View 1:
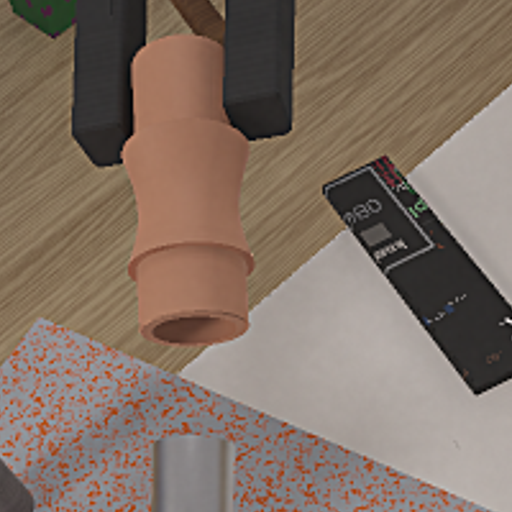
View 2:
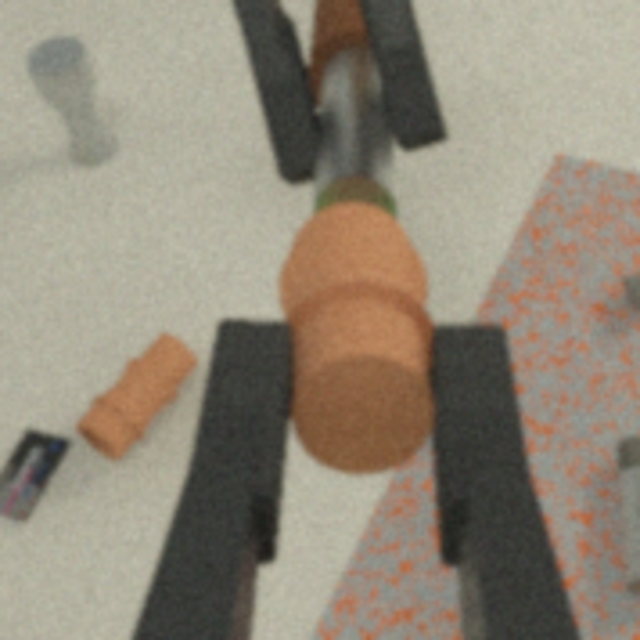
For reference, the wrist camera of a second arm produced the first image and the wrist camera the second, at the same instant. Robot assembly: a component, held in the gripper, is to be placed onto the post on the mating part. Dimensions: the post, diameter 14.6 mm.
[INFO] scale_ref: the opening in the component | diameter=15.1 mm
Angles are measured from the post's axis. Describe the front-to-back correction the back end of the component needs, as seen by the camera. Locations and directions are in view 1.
Leaning away from the camera

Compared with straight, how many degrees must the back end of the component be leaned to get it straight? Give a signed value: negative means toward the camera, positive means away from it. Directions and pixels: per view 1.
+4°

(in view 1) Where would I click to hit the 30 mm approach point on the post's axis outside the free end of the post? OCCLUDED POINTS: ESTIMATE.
(195, 279)

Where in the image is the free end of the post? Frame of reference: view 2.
(355, 214)

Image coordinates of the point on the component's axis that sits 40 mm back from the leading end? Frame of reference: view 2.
(361, 394)

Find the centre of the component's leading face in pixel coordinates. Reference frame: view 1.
(194, 330)

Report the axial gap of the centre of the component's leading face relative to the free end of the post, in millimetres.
19.8 mm

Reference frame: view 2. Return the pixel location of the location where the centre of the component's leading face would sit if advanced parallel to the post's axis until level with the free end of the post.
(352, 202)

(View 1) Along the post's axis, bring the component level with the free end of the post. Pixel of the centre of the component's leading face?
(192, 442)

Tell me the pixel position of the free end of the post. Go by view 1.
(193, 445)

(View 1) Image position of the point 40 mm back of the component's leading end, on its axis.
(183, 99)

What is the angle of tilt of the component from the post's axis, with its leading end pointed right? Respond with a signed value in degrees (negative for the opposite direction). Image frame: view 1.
+4

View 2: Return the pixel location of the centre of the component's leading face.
(351, 259)
